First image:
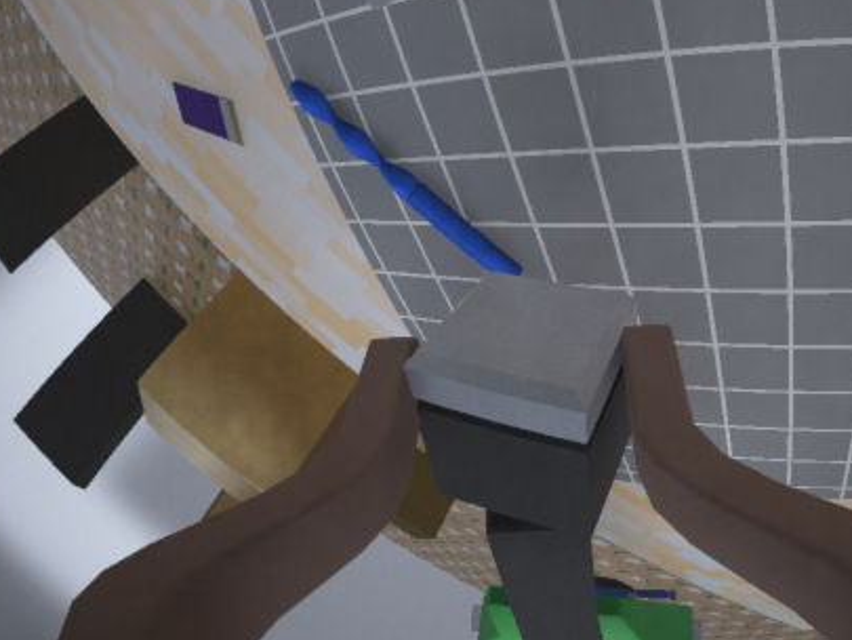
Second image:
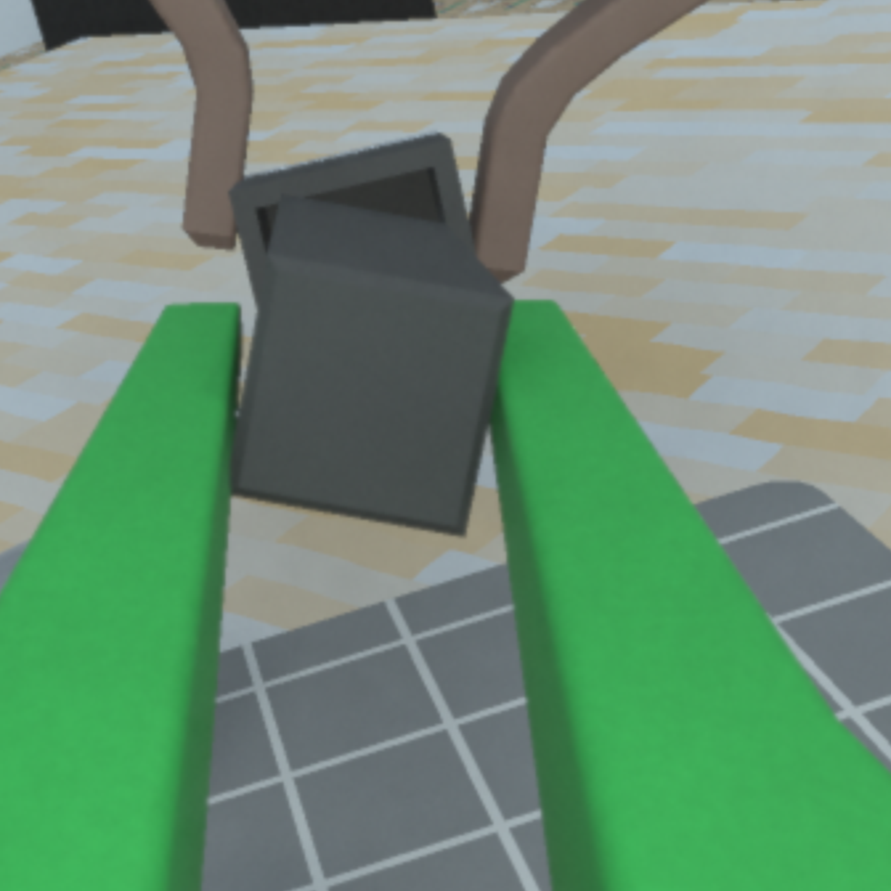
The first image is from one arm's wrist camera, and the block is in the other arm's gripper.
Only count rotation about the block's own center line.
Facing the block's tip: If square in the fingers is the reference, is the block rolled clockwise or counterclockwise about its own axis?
Counterclockwise

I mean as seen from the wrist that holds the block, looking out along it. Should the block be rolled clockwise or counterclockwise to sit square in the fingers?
Counterclockwise

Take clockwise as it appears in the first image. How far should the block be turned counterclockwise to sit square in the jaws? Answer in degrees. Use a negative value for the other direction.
-11
